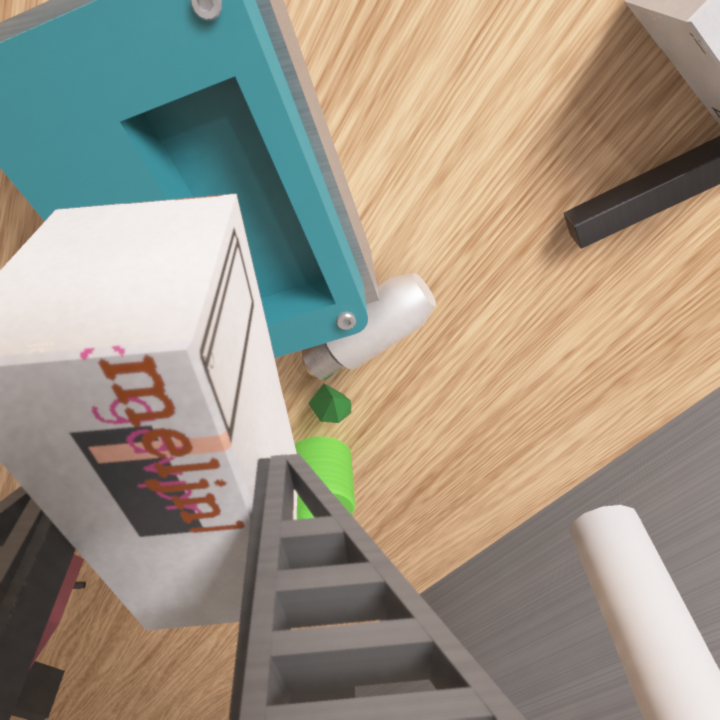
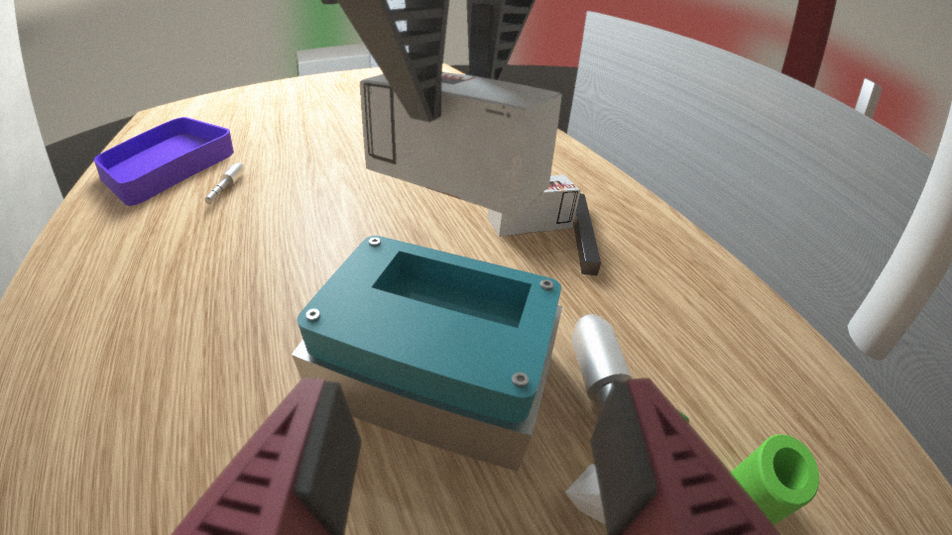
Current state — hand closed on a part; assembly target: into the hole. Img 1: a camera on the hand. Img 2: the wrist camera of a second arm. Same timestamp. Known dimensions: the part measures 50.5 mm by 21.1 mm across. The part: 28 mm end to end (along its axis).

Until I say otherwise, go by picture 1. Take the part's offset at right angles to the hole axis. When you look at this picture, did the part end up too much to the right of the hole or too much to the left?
left
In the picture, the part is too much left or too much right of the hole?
Too much left
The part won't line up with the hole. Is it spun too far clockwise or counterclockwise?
It's spun 14° too far clockwise.
